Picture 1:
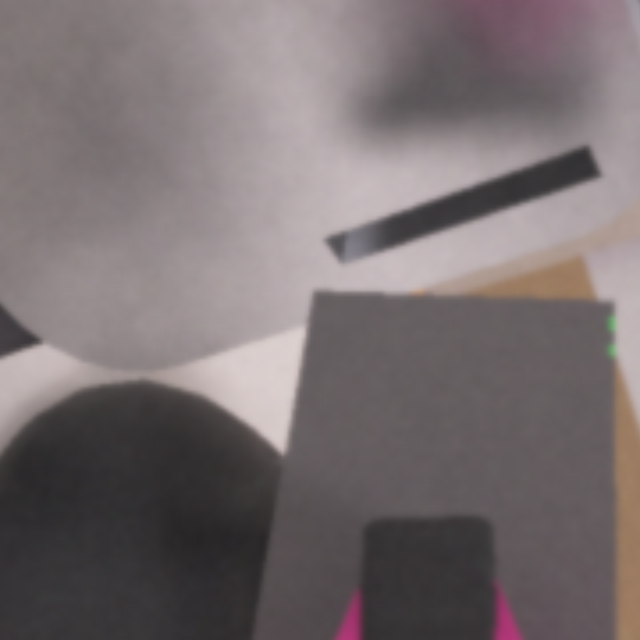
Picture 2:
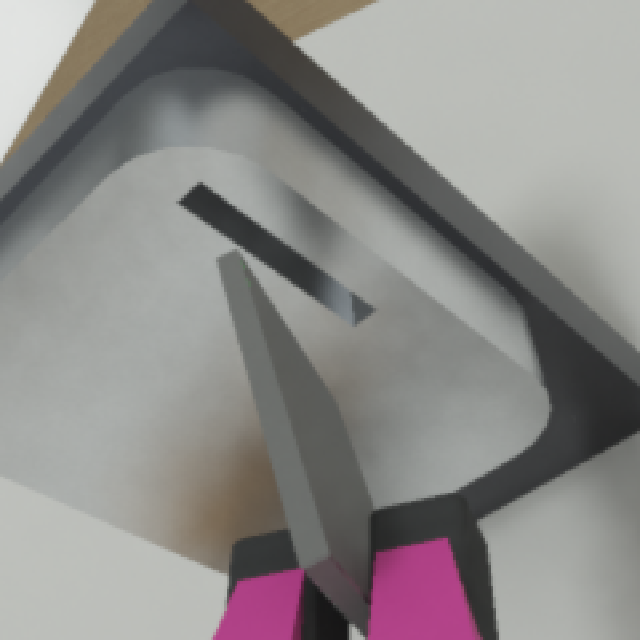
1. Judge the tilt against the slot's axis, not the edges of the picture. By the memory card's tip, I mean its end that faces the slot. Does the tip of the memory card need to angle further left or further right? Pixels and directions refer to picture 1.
Further left
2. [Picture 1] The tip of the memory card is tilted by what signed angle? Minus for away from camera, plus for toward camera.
+12°
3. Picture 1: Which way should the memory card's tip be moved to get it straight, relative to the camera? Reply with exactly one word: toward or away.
away
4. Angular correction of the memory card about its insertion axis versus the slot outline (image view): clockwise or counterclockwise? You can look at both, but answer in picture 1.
counterclockwise
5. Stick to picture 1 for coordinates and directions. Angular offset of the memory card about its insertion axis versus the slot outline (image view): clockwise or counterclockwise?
clockwise
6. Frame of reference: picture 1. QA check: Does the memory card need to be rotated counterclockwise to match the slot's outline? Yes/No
Yes
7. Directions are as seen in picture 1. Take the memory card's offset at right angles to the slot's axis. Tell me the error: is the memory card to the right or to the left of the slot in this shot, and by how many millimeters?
To the right, 0.6 millimeters
